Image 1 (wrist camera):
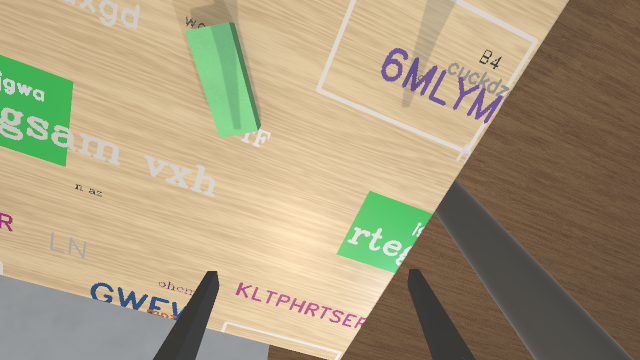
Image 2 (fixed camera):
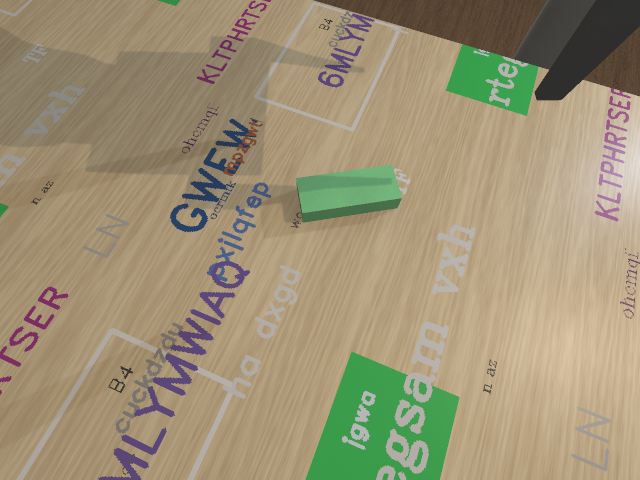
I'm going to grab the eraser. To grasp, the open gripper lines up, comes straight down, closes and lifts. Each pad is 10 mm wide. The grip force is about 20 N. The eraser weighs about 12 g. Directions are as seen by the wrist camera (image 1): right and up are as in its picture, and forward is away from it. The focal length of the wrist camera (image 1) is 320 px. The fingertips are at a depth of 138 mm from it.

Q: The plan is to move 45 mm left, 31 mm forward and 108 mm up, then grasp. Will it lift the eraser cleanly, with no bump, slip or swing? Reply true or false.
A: true

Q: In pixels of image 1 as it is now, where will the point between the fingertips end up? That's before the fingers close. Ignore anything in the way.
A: [228, 53]

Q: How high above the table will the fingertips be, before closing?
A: 3 mm
